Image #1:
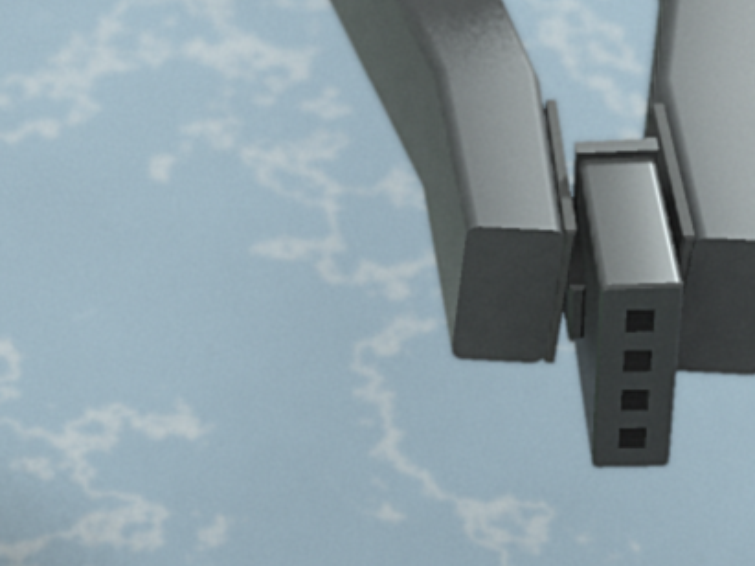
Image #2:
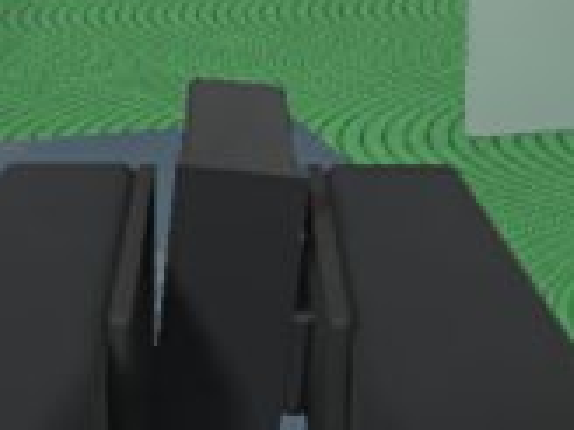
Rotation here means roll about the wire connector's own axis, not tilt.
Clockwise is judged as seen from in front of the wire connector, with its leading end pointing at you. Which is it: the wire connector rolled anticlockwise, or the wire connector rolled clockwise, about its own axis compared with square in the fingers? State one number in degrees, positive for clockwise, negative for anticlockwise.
-6.0
